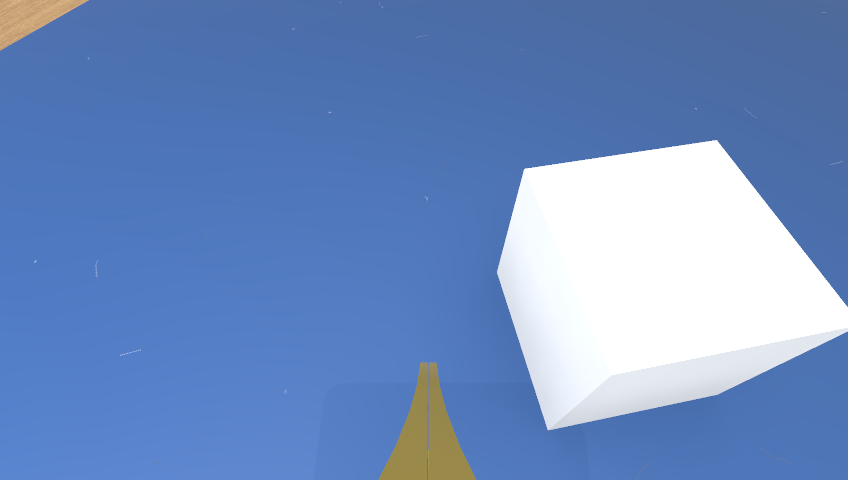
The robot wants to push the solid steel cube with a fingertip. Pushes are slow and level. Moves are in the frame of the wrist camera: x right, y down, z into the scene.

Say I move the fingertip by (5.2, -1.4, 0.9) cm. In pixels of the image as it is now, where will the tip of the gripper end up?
(586, 323)

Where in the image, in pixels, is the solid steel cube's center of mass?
(628, 291)

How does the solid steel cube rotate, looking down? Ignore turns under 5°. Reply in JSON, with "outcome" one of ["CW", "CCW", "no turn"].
{"outcome": "no turn"}

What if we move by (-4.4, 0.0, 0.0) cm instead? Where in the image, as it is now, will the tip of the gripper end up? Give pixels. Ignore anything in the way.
(285, 373)
